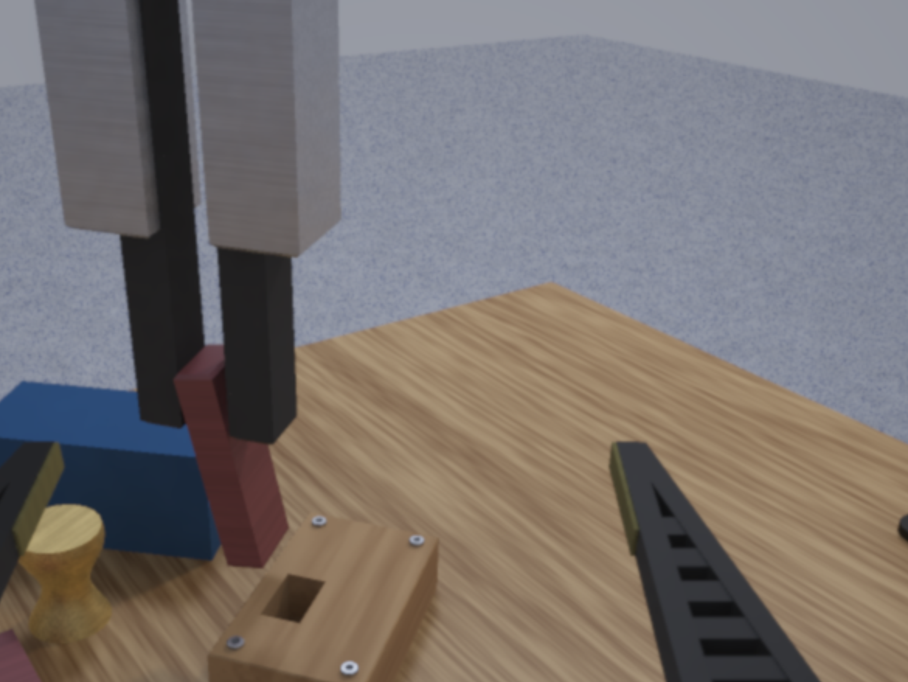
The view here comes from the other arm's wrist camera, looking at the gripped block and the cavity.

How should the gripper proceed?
Swing the gripped block's top 10 degrees to the right, pivoting on its tip. Move the gripped block 8.9 mm to the right and 10.0 mm toward the viewer. Then guide it straight in.

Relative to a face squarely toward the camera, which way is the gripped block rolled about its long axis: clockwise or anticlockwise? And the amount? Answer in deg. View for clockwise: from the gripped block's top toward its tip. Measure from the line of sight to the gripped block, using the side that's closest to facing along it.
33 degrees clockwise

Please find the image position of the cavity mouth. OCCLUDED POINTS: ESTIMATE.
(293, 597)

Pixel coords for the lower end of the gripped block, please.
(259, 549)

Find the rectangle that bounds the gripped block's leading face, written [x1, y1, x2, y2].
[232, 530, 285, 568]

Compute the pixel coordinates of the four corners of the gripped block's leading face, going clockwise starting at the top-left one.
(257, 530), (285, 532), (262, 568), (232, 566)

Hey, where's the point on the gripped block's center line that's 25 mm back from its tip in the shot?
(239, 475)

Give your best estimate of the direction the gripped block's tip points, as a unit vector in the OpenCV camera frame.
[0.15, 0.88, 0.45]

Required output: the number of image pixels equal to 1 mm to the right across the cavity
3.6

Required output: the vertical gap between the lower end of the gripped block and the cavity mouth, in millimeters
9.9

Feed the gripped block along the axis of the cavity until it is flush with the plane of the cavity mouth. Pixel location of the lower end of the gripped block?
(261, 577)
